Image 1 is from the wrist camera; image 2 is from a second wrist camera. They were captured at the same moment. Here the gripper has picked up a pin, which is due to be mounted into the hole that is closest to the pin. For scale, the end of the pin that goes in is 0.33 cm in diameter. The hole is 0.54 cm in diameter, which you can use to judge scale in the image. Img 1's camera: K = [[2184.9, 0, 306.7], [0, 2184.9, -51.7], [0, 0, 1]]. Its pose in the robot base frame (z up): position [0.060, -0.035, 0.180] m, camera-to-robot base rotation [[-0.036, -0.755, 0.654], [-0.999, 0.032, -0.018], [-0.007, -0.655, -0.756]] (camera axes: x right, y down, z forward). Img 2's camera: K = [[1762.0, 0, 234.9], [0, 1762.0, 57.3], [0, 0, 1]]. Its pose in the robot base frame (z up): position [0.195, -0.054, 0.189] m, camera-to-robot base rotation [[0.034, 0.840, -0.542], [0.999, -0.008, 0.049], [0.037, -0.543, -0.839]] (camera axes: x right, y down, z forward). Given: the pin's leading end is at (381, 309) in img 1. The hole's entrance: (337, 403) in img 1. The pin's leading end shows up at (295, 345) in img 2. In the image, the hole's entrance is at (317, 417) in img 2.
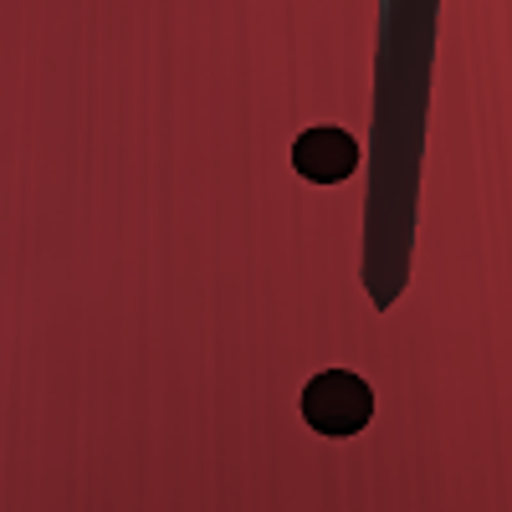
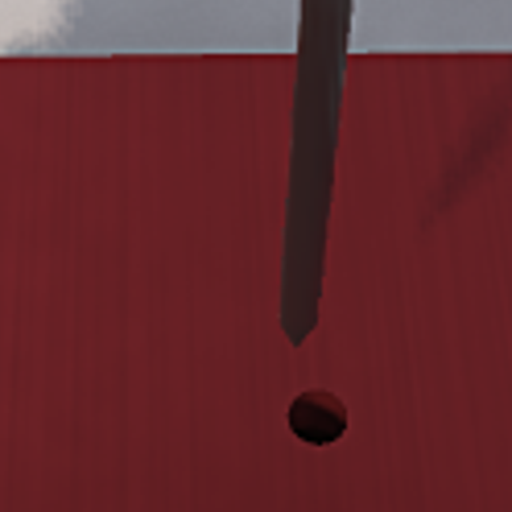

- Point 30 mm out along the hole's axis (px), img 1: (340, 189)
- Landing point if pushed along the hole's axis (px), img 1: (377, 399)
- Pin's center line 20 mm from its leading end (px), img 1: (396, 151)
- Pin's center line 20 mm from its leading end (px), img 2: (307, 217)
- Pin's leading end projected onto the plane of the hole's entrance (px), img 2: (285, 419)
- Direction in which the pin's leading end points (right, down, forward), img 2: [-0.02, 0.60, 0.80]
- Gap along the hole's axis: 13.9 mm
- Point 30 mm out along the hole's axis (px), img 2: (346, 241)
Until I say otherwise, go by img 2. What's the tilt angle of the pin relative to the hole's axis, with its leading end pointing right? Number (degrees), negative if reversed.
+1
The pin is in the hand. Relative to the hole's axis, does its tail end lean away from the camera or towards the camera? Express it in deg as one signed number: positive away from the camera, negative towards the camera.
0
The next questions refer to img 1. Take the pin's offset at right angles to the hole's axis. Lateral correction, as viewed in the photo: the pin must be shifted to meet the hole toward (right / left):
Left
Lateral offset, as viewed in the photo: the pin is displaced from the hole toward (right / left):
Right
